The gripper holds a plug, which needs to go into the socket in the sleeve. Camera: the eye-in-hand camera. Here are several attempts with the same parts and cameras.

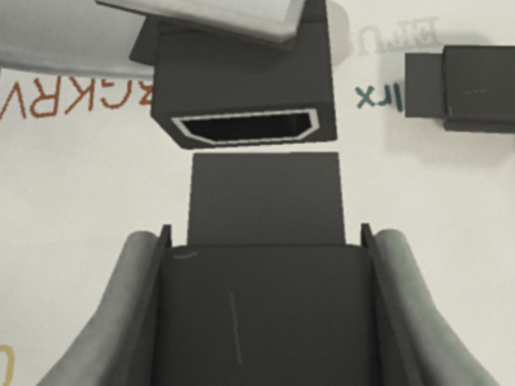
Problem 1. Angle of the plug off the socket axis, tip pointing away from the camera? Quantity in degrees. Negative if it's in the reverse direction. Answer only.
5

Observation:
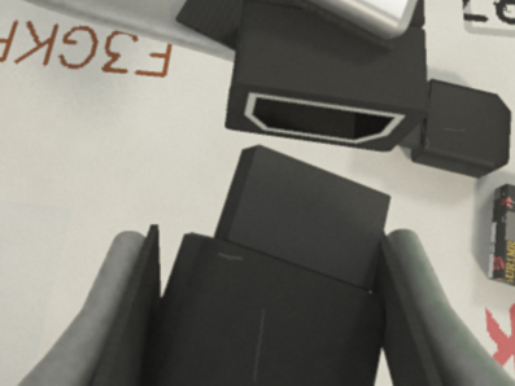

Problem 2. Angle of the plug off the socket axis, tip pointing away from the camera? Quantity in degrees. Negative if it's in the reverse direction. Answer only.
-6

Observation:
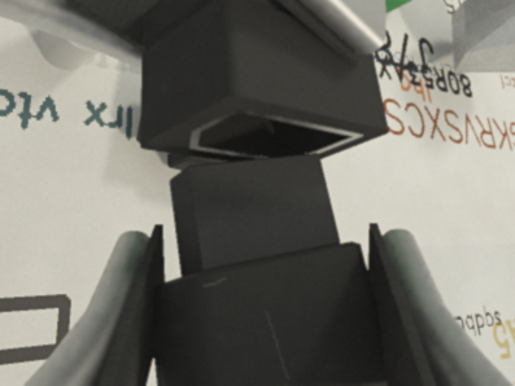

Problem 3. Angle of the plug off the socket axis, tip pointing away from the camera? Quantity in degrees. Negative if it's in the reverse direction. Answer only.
-5
